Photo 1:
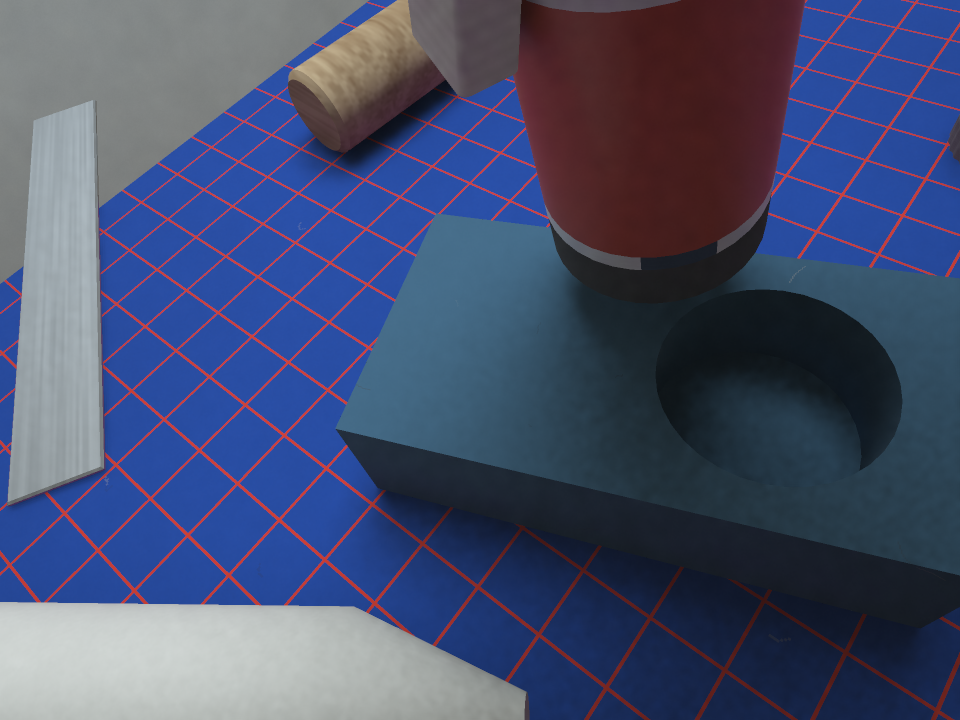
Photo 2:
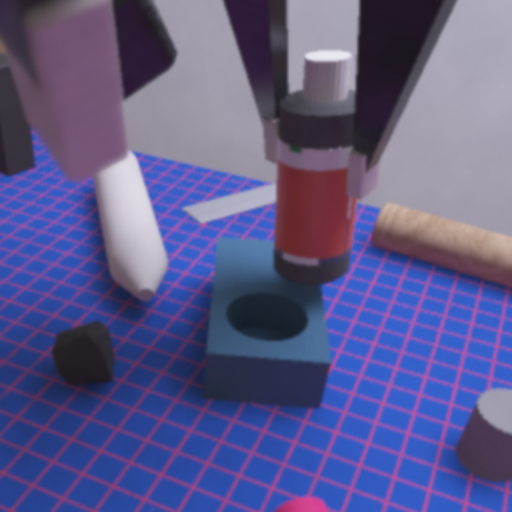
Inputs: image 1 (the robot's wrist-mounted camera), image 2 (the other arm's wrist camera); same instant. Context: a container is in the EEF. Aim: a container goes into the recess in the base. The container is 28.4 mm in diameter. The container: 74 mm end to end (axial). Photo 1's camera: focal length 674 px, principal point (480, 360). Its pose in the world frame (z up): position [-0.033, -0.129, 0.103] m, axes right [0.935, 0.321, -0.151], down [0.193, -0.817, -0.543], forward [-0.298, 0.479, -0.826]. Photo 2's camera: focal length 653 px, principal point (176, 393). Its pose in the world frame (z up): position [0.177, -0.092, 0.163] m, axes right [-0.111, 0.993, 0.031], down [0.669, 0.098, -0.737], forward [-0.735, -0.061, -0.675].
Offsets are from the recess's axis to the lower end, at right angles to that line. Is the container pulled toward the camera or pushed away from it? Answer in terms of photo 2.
pushed
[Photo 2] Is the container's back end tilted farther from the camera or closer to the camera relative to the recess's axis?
Farther
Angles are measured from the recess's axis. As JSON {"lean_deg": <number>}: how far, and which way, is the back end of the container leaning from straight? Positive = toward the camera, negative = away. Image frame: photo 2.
{"lean_deg": -4}
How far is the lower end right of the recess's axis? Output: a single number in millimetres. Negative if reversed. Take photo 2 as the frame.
12.9
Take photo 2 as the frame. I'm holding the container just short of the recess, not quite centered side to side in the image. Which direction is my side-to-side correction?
Leftward.
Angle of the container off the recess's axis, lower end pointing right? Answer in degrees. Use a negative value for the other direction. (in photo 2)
6
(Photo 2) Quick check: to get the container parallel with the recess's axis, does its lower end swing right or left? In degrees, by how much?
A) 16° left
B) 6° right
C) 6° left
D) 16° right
C
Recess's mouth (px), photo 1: (773, 379)
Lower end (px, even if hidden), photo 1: (655, 226)
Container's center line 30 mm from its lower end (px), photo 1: (647, 36)
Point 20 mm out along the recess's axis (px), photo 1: (812, 283)
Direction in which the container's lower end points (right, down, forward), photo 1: [0.25, 0.48, 0.84]
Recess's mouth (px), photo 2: (266, 316)
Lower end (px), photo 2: (310, 269)
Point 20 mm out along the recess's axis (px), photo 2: (274, 269)
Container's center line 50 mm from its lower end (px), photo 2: (321, 134)
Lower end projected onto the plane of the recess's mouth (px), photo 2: (306, 291)
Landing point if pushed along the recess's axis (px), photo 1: (651, 271)
